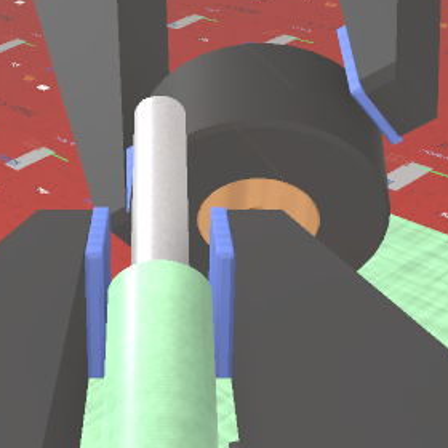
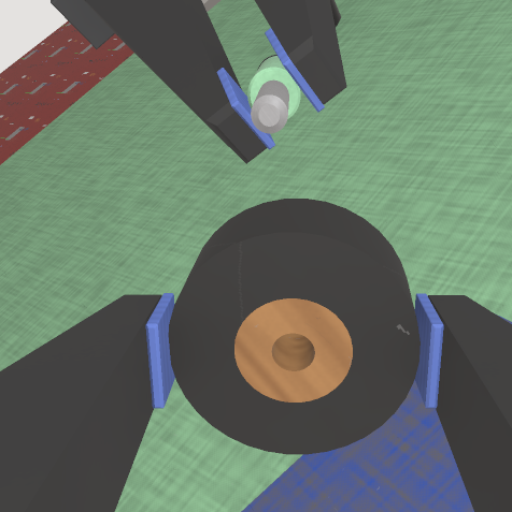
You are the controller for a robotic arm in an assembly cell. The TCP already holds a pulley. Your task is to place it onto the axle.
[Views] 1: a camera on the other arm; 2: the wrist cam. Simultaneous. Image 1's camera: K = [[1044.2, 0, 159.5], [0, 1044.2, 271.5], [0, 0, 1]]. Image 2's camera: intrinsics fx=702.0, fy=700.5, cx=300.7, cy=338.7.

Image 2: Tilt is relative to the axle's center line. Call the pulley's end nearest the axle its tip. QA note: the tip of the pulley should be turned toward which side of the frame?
Left
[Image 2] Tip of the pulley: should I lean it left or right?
Left.
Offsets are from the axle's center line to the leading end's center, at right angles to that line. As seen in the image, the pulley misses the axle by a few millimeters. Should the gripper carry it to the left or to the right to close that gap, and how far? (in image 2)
To the left, 4.9 mm
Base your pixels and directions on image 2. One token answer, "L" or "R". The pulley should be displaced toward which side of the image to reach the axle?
L
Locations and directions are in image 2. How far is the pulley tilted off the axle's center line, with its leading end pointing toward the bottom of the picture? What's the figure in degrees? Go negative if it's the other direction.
-2.2
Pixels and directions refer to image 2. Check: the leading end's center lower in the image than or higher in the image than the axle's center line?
Lower
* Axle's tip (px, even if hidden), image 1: [160, 108]
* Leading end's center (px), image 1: [258, 223]
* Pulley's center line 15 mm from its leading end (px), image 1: [258, 155]
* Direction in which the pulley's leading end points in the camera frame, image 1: [-0.06, 0.75, -0.66]
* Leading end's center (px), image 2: [298, 304]
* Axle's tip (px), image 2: [269, 115]
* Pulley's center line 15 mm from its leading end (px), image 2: [294, 343]
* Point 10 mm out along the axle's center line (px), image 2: [267, 124]
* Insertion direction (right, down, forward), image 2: [-0.01, -0.43, 0.91]
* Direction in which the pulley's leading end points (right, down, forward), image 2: [0.04, -0.46, 0.89]
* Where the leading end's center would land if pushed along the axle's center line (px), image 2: [298, 289]
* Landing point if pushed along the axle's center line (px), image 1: [261, 258]
